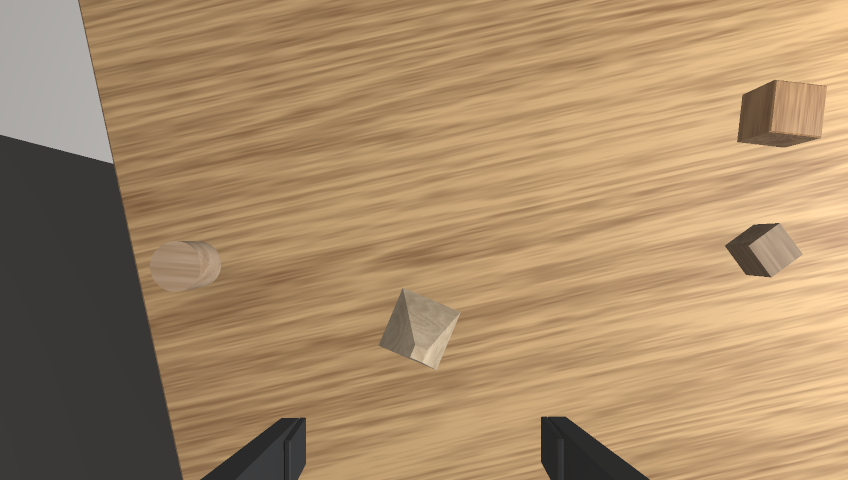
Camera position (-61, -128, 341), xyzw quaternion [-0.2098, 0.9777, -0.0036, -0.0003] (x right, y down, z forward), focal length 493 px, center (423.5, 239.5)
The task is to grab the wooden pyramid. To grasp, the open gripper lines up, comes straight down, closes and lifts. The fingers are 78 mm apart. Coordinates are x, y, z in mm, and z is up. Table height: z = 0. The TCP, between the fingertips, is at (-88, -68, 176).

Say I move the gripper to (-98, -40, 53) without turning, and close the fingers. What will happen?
The fingers miss it, and close on air.

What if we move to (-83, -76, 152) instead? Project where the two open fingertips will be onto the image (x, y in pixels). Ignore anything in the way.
(316, 392) and (520, 391)

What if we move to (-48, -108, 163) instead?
(257, 278) and (474, 277)

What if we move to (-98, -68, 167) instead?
(337, 441) and (559, 440)
